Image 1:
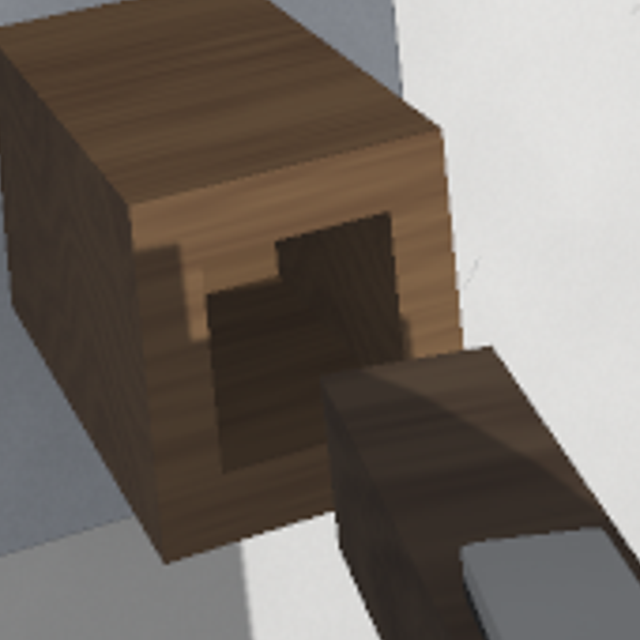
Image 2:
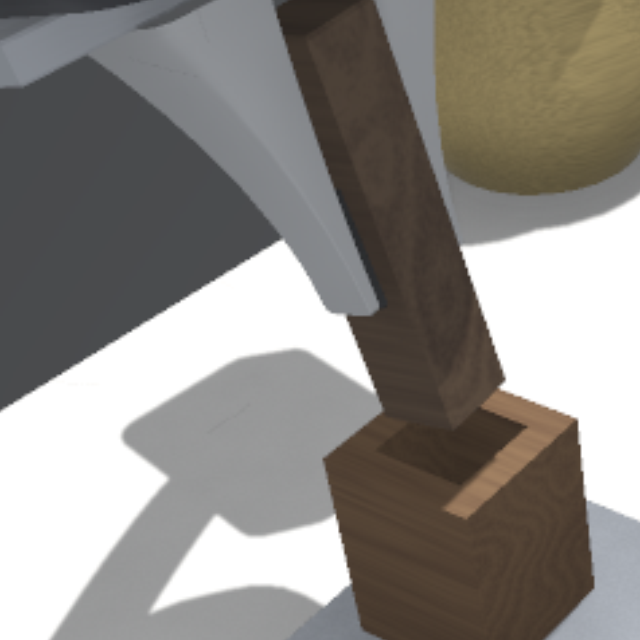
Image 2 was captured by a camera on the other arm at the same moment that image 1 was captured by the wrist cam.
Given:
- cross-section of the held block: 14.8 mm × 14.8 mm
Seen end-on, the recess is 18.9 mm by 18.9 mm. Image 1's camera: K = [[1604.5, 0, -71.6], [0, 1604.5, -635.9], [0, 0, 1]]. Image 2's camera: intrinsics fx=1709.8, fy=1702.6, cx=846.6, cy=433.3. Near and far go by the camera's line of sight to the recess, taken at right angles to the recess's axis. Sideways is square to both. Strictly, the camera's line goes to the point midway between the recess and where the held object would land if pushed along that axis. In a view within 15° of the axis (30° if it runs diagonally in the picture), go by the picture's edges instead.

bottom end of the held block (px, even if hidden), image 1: [412, 440]
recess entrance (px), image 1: [307, 340]
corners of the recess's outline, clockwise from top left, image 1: [201, 260], [389, 210], [410, 417], [222, 474]
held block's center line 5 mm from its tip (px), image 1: [436, 484]
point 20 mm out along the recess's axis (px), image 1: [433, 481]
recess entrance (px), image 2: [452, 438]
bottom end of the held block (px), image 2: [447, 401]
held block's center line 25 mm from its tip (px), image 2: [401, 277]
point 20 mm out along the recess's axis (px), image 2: [437, 346]
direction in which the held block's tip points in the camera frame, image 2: [0.16, 0.79, 0.59]
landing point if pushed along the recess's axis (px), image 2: [455, 453]
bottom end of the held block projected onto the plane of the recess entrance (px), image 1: [342, 363]

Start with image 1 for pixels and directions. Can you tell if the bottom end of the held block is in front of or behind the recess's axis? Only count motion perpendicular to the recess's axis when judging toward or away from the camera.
behind

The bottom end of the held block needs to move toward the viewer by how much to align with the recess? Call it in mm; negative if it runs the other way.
4

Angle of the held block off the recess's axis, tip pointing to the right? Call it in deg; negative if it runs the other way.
10

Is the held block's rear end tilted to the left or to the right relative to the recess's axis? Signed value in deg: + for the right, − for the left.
-10

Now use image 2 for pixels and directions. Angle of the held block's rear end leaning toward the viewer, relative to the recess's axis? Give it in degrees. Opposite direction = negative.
-5

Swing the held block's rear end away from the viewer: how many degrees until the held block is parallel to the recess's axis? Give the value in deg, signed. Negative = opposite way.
-5
